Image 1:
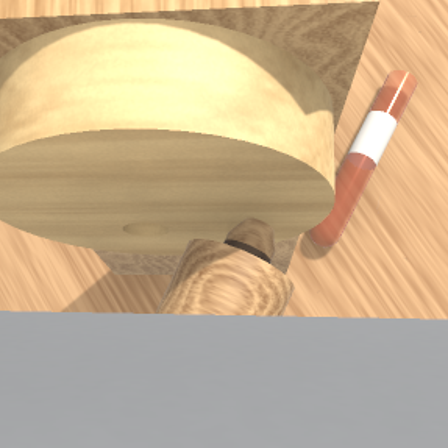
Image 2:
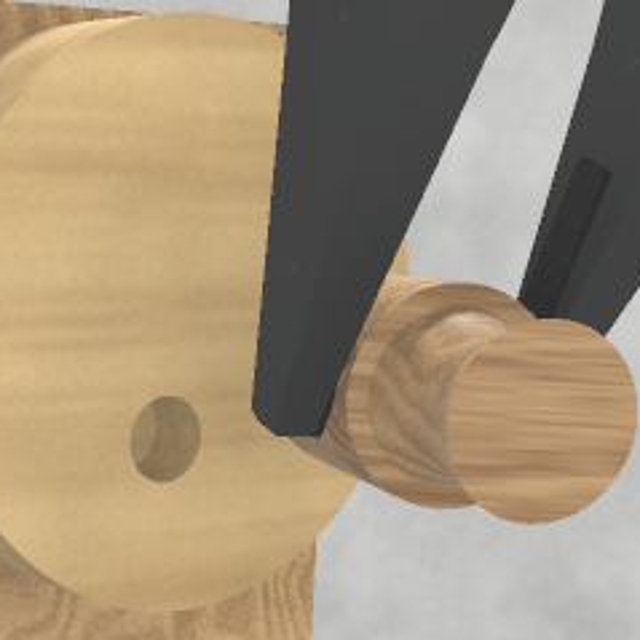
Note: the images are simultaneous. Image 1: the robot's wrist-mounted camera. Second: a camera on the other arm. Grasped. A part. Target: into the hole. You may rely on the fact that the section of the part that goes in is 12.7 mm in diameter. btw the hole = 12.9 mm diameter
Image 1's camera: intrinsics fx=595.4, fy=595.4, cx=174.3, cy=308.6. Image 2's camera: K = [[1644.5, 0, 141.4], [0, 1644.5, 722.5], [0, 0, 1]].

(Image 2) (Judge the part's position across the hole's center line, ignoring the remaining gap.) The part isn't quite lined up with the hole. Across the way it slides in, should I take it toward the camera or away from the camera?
toward
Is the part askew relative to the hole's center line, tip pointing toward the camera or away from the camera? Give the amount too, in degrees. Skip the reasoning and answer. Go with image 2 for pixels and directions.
Away, 23 deg
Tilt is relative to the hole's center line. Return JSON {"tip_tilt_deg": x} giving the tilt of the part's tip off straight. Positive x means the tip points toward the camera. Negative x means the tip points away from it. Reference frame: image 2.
{"tip_tilt_deg": -23}
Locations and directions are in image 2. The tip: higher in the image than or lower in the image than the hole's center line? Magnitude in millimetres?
Higher, 15.8 mm
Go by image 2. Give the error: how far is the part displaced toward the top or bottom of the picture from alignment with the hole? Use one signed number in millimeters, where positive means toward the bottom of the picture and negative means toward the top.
-15.8 mm
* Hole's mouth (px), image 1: (146, 229)
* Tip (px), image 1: (259, 225)
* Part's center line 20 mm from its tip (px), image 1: (226, 296)
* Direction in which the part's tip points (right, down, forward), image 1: [0.42, -0.90, 0.14]
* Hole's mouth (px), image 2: (165, 439)
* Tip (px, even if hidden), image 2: (334, 364)
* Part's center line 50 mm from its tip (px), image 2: (453, 397)
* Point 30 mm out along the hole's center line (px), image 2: (294, 470)
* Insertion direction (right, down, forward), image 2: [-0.56, -0.27, 0.78]
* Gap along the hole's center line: 2.1 mm
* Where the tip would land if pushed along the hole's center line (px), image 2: (325, 363)
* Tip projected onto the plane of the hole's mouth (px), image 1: (259, 217)
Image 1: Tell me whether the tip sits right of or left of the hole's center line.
Right
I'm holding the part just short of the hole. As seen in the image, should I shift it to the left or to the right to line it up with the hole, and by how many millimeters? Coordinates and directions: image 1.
To the left, 29.5 mm
